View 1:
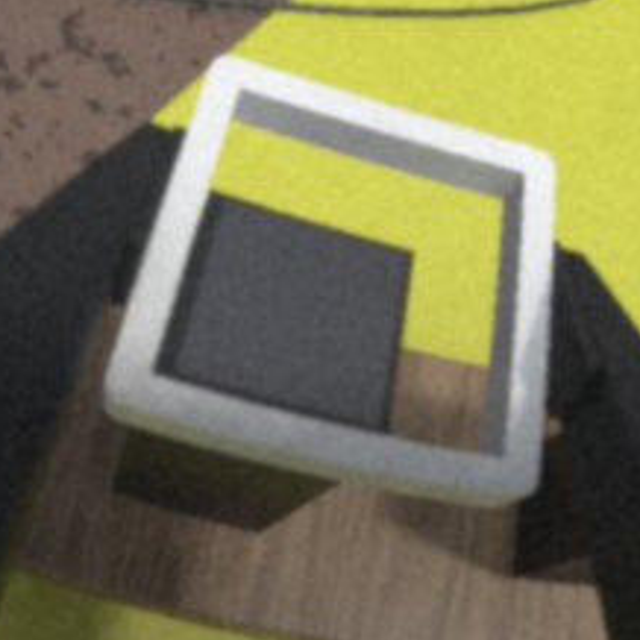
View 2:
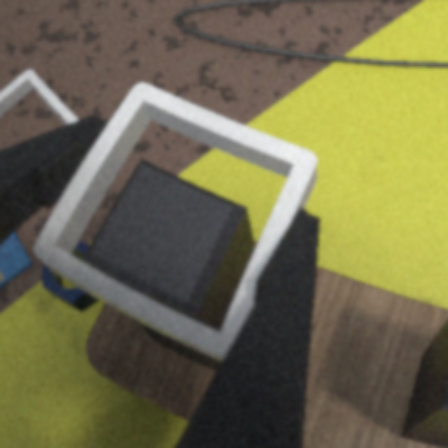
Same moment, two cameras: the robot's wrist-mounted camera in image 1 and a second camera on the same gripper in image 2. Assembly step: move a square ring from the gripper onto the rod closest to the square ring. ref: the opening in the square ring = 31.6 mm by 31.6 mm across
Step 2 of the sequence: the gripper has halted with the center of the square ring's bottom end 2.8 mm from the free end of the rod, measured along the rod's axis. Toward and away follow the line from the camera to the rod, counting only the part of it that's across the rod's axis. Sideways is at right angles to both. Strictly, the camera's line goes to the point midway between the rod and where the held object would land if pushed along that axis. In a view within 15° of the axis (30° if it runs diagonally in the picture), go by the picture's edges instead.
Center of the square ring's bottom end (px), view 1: (344, 291)
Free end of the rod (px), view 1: (297, 309)
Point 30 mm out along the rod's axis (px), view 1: (401, 153)
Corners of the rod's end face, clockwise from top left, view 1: (225, 198), (403, 253), (378, 425), (175, 370)
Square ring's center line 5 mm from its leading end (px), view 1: (358, 271)
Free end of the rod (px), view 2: (161, 229)
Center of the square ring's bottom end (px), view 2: (181, 222)
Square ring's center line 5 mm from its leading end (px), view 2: (174, 209)
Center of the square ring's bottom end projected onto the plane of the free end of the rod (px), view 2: (184, 228)
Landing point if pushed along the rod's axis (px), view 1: (336, 301)

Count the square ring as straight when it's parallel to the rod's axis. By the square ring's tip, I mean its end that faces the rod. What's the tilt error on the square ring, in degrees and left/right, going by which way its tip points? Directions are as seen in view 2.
2.4° right

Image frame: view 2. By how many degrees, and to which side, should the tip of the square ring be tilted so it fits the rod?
2.4° to the left

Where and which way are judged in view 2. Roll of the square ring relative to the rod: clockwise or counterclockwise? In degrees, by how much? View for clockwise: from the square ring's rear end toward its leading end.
0.0°
